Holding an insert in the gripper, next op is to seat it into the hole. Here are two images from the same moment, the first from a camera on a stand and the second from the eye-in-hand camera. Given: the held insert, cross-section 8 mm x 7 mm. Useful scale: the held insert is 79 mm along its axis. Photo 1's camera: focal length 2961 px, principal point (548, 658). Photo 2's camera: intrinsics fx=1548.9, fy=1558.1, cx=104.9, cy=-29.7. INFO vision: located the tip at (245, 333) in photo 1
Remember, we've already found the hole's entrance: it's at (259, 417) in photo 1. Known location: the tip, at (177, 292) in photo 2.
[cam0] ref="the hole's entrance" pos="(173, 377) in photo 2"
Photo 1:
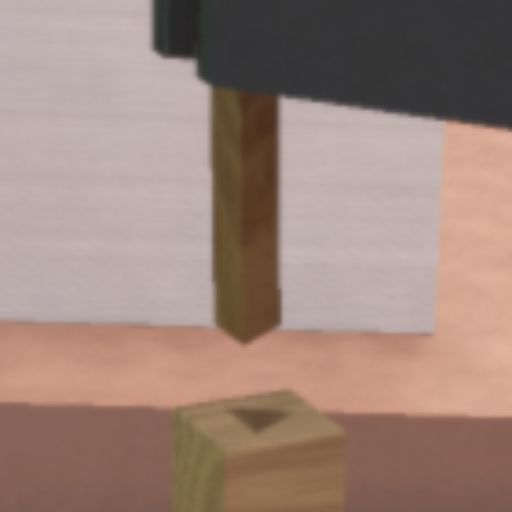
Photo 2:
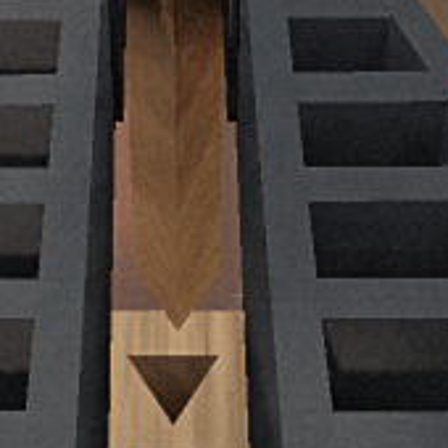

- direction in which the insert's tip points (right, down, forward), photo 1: [-0.04, 0.89, 0.46]

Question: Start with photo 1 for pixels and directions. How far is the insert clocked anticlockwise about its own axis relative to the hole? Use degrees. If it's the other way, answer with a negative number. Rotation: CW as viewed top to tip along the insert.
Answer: 0
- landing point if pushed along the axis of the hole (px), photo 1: (244, 417)
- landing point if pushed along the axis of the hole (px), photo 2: (178, 362)
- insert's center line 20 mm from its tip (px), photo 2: (175, 138)

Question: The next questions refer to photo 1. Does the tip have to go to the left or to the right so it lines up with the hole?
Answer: right

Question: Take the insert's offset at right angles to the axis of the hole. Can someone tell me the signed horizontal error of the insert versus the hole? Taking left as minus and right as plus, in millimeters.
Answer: -2 mm
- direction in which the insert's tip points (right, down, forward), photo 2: [0.04, 0.78, 0.63]

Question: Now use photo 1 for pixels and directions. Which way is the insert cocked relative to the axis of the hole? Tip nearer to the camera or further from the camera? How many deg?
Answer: 1° further
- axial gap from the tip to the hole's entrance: 11 mm
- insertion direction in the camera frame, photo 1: [-0.06, 0.89, 0.45]
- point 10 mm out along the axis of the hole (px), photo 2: (172, 313)
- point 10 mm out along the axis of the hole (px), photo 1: (260, 339)

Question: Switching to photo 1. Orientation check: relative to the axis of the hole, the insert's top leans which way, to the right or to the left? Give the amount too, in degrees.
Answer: 1° left

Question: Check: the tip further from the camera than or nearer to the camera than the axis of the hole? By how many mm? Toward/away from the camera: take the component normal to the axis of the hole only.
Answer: 0 mm
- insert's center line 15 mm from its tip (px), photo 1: (244, 213)
